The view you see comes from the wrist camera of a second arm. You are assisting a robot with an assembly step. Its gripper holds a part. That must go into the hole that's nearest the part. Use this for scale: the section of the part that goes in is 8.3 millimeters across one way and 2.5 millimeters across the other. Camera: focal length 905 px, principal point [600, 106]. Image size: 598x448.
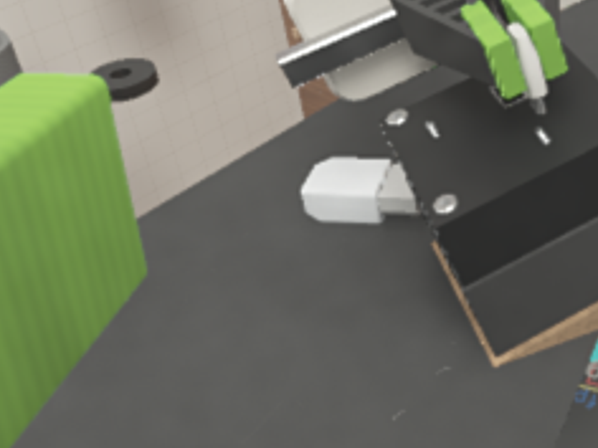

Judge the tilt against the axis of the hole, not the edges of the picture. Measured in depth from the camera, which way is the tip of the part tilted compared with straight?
Toward the camera
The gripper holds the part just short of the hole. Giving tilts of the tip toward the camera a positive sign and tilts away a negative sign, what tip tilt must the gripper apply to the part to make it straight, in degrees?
-5.6°
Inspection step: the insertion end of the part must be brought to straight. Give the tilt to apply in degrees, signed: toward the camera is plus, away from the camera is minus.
-5.6°
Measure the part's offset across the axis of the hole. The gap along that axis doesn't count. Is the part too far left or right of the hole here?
right
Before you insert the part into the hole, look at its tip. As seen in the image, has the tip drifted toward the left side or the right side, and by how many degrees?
The left side, 3.0 degrees
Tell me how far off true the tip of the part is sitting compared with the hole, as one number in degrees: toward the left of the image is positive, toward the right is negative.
3.0°
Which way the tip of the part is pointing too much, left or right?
It points too much to the left.
